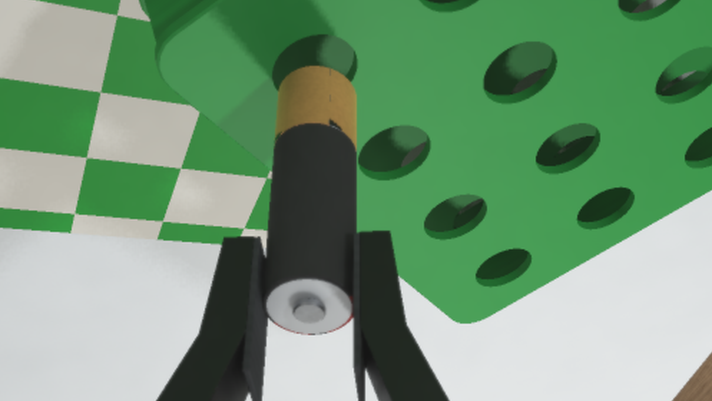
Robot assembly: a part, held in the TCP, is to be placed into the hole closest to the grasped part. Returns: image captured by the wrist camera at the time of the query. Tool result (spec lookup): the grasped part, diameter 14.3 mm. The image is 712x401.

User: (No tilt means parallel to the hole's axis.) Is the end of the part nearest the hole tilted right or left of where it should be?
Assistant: right

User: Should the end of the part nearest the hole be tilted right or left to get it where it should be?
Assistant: left

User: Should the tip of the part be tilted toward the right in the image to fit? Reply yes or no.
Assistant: no

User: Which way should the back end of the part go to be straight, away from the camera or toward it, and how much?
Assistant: Away from the camera, 10 degrees.

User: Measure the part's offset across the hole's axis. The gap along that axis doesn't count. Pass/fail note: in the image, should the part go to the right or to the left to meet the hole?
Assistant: To the right

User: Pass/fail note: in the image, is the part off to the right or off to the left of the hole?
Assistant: Off to the left
